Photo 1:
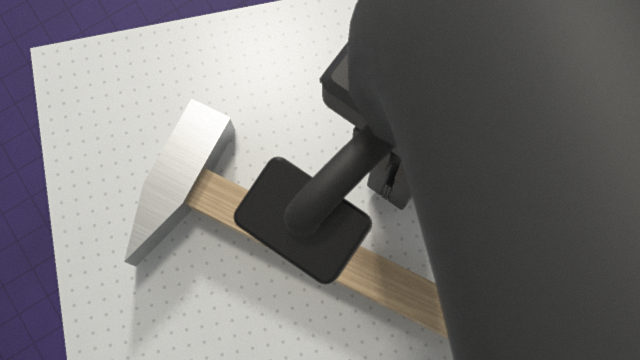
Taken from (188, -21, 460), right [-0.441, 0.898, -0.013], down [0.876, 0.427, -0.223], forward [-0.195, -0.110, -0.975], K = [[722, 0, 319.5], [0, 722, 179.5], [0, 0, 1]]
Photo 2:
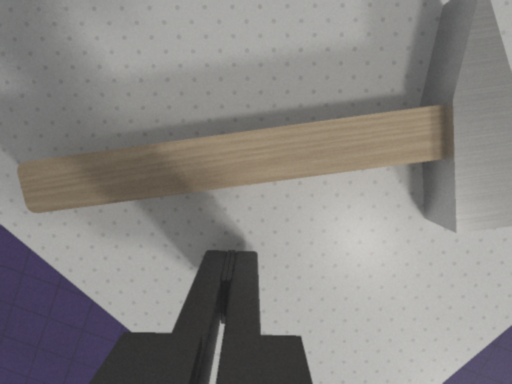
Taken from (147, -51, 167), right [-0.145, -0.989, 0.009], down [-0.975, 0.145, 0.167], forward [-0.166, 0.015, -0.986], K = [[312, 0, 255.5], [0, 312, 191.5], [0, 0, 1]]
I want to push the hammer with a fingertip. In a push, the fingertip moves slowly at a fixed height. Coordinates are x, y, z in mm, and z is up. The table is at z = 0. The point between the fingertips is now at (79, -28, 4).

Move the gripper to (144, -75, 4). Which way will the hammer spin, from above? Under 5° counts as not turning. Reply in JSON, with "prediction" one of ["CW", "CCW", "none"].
{"prediction": "CW"}
